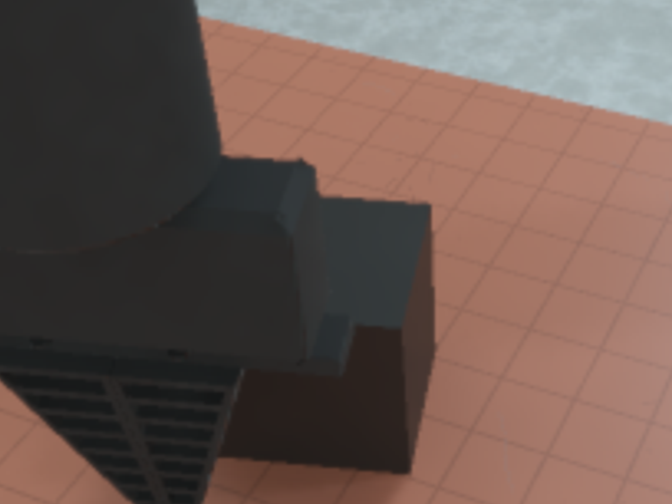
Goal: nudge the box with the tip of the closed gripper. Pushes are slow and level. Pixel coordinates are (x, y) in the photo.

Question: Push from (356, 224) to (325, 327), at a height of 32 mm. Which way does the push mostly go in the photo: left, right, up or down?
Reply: down

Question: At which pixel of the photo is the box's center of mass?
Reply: (322, 332)

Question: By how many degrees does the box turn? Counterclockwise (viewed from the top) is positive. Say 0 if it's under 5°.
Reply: 0
